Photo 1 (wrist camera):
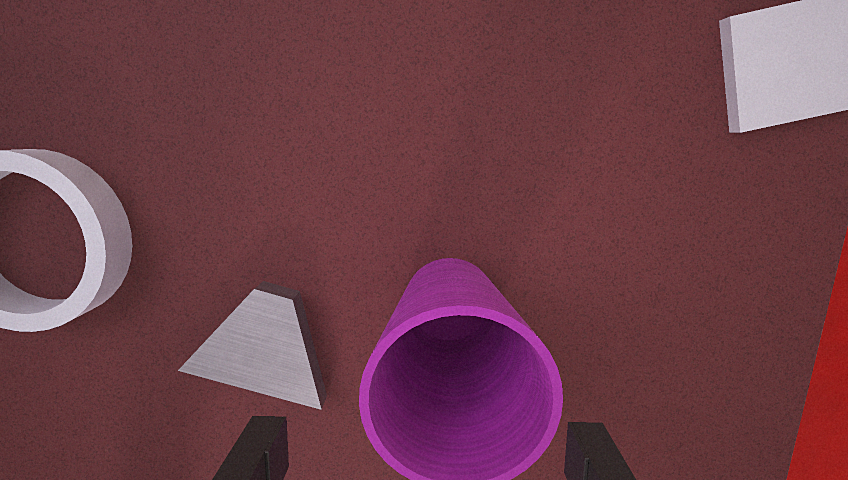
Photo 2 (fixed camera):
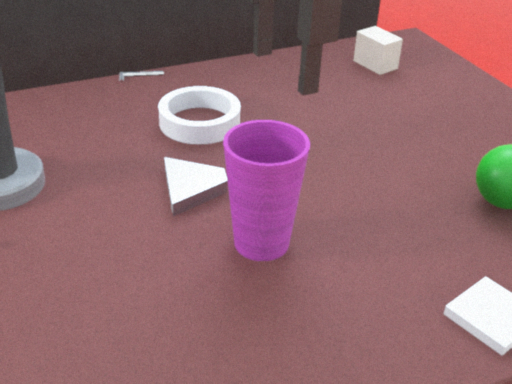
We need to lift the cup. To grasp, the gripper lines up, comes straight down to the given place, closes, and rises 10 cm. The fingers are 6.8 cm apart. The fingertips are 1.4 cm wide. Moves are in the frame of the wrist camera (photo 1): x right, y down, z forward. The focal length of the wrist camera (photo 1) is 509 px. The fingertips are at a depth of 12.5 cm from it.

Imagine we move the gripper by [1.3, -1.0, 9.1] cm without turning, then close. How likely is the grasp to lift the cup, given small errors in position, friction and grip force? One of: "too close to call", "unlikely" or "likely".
unlikely

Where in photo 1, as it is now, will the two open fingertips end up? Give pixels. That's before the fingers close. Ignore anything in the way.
[377, 333] and [537, 336]
